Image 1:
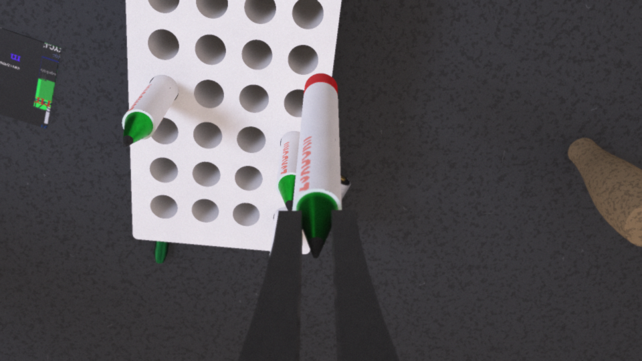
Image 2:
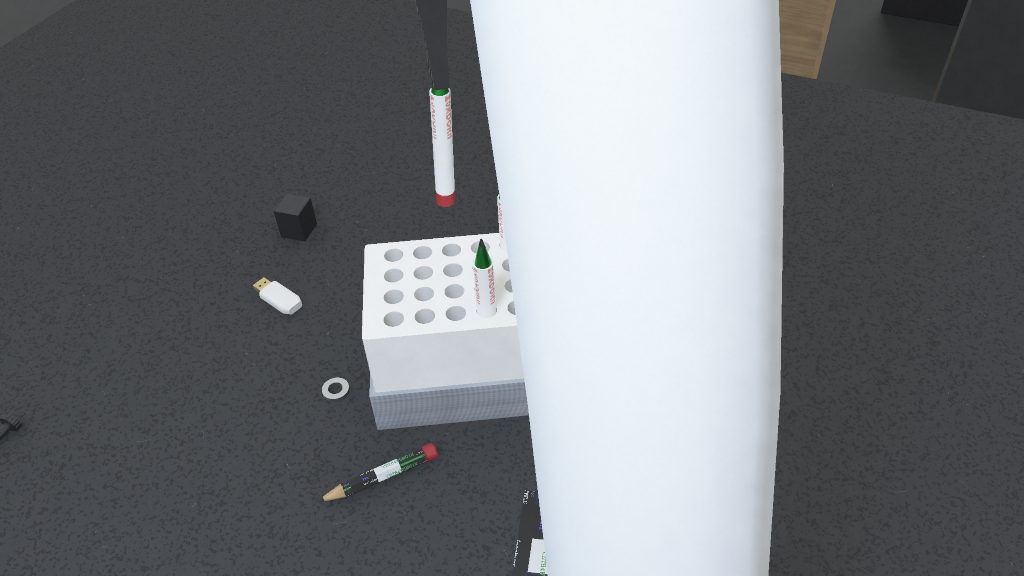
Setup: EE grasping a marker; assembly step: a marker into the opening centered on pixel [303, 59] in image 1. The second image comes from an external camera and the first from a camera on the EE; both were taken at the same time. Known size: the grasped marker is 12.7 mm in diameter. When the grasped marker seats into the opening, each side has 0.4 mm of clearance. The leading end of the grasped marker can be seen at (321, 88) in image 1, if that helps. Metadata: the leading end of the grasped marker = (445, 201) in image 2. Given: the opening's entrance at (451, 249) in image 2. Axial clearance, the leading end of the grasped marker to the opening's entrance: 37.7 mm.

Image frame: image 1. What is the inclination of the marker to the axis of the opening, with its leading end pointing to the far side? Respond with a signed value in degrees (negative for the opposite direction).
-3
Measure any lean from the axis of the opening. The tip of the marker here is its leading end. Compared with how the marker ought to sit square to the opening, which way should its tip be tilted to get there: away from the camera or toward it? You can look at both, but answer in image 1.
Away from the camera
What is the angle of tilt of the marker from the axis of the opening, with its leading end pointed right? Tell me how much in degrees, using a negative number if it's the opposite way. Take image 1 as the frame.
1
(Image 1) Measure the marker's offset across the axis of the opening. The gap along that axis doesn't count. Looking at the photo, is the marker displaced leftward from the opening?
No
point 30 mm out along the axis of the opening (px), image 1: (301, 80)
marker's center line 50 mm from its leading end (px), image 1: (319, 145)
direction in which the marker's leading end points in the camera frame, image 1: [0.01, -0.49, 0.87]
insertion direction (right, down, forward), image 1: [-0.01, -0.45, 0.89]
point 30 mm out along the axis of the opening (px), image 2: (447, 217)
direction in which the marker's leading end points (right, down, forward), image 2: [-0.01, 0.69, 0.72]
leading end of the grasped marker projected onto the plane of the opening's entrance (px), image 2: (450, 242)
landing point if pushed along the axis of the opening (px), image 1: (320, 61)
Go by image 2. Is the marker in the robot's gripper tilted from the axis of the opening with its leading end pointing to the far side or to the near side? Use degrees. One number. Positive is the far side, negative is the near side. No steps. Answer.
1
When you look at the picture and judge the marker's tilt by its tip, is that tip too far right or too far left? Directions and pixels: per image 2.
The tip is too far left.
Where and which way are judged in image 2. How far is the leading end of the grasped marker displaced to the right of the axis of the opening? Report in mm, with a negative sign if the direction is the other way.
-0.1
